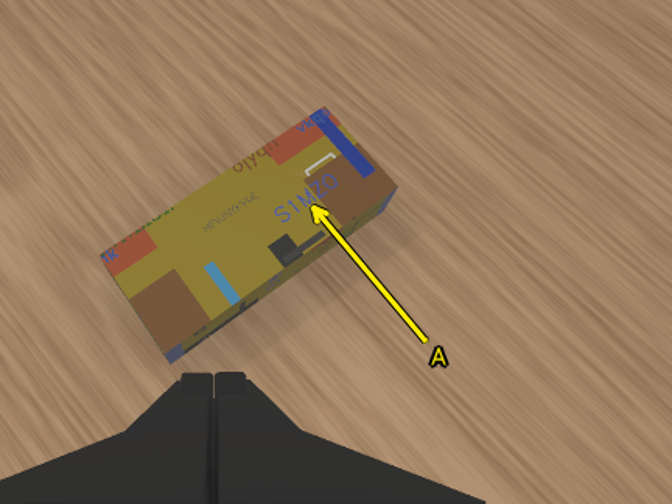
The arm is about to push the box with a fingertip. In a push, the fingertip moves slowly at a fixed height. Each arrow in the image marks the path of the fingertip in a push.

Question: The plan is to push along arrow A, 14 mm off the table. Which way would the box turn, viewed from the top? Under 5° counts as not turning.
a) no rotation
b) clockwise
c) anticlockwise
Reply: c
